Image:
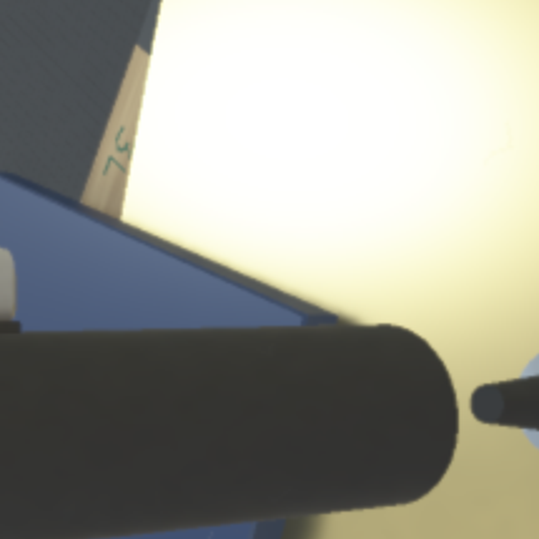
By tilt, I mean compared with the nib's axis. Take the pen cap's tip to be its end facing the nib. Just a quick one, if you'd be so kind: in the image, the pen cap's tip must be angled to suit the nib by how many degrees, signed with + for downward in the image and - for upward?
+1.8°

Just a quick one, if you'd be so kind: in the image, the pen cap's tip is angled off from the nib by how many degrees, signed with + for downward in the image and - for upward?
-1.8°

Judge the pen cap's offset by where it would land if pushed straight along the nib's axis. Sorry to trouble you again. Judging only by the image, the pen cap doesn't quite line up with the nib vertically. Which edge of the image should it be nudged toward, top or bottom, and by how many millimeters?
Top, 0.6 mm

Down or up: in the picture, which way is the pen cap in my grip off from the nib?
down

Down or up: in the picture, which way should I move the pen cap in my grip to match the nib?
up

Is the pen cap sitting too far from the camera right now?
Yes

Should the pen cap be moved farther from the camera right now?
No

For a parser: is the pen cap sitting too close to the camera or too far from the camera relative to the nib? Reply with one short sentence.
It is too far from the camera.
